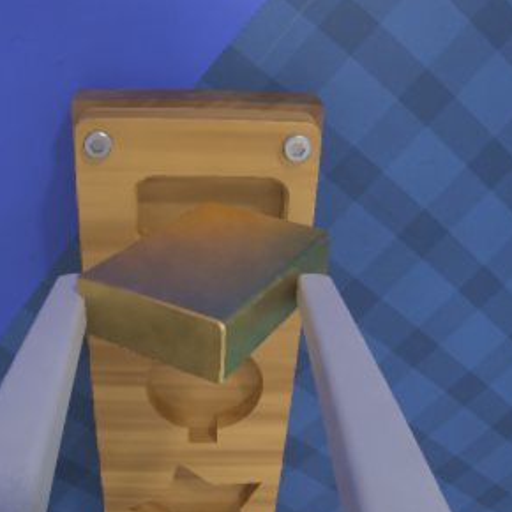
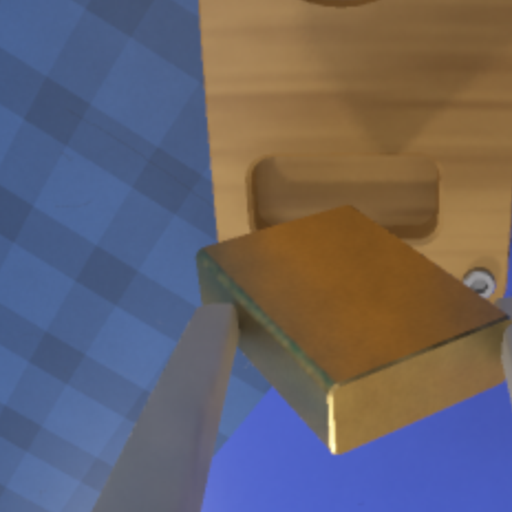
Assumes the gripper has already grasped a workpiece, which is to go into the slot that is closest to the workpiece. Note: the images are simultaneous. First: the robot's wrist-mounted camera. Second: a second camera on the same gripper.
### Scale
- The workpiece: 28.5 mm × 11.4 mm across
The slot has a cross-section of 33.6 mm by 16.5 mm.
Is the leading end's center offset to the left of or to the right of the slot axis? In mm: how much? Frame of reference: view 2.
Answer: 10 mm left
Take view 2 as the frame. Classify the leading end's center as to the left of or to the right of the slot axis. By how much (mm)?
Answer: 10 mm left
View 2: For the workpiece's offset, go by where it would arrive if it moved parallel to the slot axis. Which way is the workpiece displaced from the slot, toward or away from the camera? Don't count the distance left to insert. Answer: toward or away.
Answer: away
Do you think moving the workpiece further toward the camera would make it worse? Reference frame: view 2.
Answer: No
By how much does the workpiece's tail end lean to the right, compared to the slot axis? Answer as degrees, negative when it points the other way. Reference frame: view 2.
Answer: 33
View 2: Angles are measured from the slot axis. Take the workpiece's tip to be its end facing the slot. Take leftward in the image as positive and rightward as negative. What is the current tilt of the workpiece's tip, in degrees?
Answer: 33°
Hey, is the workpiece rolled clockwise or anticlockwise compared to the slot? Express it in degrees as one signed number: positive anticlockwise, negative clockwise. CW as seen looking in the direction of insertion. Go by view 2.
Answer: 1
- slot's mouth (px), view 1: [210, 213]
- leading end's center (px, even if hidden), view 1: [264, 240]
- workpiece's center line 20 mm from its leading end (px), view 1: [213, 278]
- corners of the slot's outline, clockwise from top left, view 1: [135, 178], [286, 181], [281, 247], [136, 244]
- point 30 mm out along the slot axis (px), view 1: [213, 280]
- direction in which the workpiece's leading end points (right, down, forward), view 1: [0.54, -0.41, 0.74]
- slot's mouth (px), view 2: [345, 200]
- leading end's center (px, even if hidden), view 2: [278, 255]
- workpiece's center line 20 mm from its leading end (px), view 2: [342, 311]
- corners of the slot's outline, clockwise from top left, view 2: [248, 159], [440, 157], [438, 242], [254, 243]
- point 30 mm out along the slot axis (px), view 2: [340, 280]
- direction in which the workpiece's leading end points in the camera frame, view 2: [-0.54, -0.47, 0.70]
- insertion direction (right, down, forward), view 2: [0.00, -0.53, 0.85]
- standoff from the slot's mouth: 17 mm
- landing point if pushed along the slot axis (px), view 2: [287, 212]
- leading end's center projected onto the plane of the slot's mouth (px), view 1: [257, 205]
